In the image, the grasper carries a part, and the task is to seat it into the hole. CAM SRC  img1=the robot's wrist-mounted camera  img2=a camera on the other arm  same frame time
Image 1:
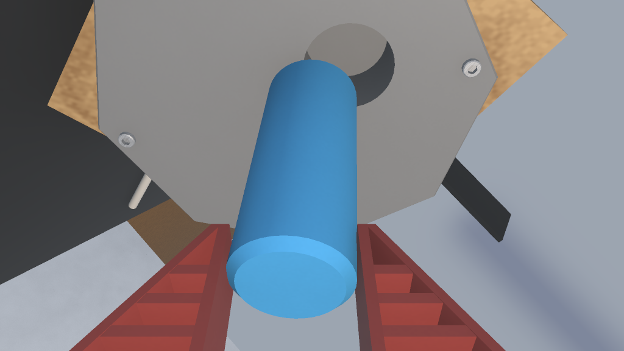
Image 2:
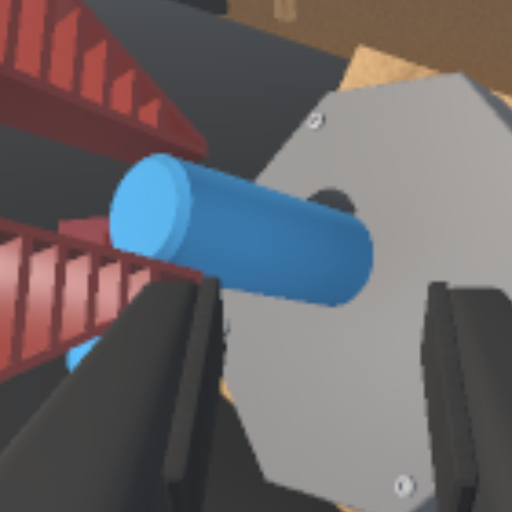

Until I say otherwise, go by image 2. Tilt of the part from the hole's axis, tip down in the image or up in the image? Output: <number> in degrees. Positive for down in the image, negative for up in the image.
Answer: -1
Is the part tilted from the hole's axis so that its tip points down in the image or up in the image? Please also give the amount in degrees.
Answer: up, 1°
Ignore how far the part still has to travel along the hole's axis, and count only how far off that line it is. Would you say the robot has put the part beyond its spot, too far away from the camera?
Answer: No
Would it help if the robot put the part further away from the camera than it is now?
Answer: Yes
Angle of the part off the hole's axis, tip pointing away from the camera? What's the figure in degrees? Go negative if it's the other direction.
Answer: 4
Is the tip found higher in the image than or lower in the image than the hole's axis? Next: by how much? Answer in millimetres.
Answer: lower, 6 mm
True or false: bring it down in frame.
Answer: False
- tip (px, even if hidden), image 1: (312, 95)
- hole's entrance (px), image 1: (348, 67)
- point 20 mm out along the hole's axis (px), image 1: (352, 103)
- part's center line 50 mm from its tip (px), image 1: (297, 222)
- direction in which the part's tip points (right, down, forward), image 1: [0.07, -0.67, 0.74]
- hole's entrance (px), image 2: (322, 233)
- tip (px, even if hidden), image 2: (339, 260)
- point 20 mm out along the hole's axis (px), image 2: (271, 216)
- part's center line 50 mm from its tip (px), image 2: (202, 226)
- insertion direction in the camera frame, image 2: [0.67, 0.19, 0.72]
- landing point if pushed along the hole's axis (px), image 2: (344, 262)
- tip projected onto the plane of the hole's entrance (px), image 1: (313, 91)
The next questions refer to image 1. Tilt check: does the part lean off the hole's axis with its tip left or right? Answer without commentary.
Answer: right
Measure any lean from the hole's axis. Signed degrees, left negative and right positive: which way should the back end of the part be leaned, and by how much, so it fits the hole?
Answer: +3°
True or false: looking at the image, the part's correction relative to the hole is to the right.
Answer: True
